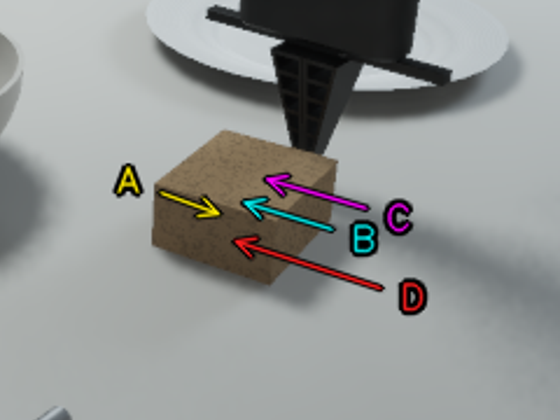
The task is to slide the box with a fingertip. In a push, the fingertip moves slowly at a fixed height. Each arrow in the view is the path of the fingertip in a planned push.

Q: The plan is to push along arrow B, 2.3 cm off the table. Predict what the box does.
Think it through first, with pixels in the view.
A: The push goes from [332, 229] to [245, 203].
In the view, it goes mostly left.
The center of mass is at [245, 202]. Projected to the push's height, it's at [246, 190].
The push's line passes below the center of mass.
Pushing left, below the center of mass, turns it clockwise.
Answer: It slides, and turns clockwise by about 15° (seen from above).
